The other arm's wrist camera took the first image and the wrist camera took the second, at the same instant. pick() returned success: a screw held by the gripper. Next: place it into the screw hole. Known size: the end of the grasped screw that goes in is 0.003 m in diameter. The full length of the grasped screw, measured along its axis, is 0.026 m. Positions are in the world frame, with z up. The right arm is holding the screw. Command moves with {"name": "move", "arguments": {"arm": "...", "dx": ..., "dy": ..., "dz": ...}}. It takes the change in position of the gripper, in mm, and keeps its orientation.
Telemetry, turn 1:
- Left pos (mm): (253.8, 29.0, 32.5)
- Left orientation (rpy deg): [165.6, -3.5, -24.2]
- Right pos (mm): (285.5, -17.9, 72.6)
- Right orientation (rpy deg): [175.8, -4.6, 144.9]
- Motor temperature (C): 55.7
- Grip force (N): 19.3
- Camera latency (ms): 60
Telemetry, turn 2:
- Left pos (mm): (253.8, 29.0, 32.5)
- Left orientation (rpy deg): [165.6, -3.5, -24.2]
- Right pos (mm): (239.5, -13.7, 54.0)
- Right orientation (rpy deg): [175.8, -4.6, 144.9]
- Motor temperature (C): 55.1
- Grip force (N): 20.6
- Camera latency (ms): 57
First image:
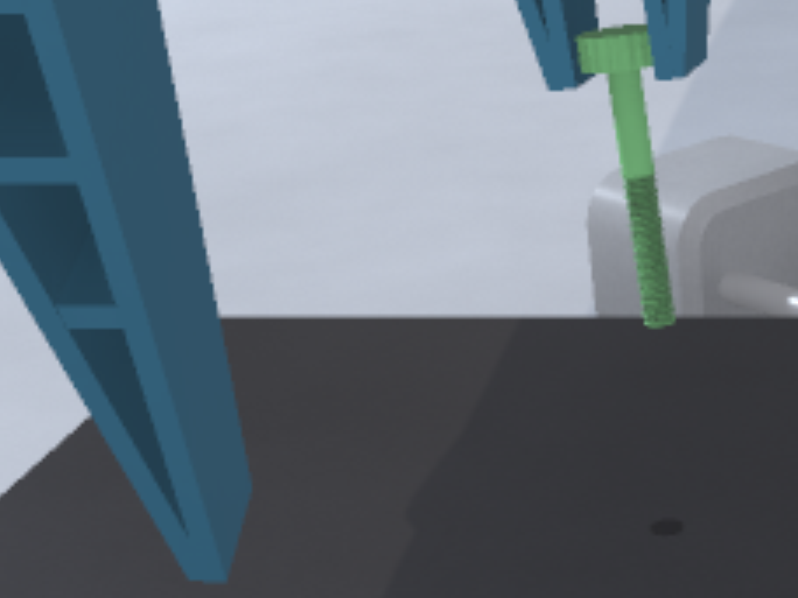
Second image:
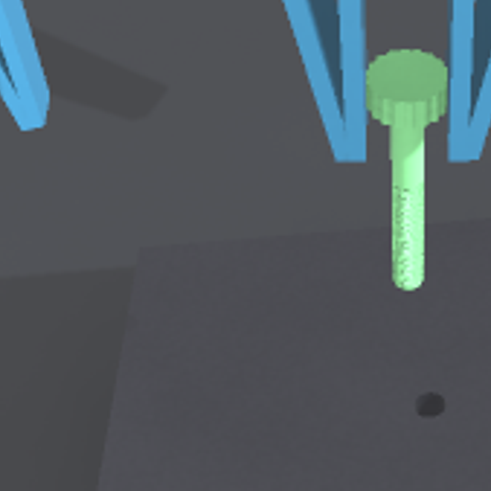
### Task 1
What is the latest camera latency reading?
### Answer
57 ms
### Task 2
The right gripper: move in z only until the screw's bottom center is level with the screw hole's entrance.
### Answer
{"name": "move", "arguments": {"arm": "right", "dx": 0.0, "dy": 0.0, "dz": -20.3}}
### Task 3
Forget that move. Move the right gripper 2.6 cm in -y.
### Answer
{"name": "move", "arguments": {"arm": "right", "dx": 0.0, "dy": -26.0, "dz": 0.0}}
